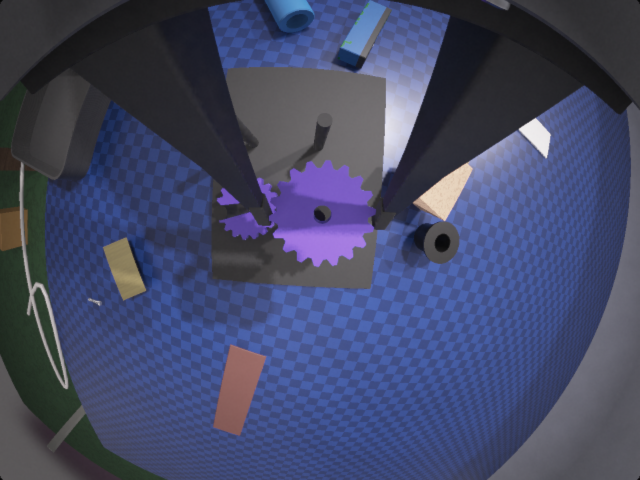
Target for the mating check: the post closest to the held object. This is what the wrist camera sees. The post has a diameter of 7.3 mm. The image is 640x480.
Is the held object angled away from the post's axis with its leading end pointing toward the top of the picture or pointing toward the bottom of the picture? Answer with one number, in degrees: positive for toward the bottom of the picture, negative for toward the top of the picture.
-2

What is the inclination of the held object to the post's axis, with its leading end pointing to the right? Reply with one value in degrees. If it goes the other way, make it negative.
4

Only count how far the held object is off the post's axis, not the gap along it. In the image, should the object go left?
Yes

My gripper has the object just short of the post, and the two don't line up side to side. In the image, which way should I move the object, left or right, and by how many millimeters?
Left, 2.0 mm

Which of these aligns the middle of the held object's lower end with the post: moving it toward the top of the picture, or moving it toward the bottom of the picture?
down

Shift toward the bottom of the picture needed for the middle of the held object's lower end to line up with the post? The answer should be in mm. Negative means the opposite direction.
3.0
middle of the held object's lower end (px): (322, 212)
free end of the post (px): (317, 218)
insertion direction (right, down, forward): [-0.05, -0.17, 0.98]

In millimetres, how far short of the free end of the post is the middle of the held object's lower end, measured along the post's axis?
Unclear from nearly end-on: about 0 to 7 mm. A look from the side would help.
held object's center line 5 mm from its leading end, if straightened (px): (323, 213)
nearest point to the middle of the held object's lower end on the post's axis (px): (317, 219)
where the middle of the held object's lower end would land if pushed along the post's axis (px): (321, 211)
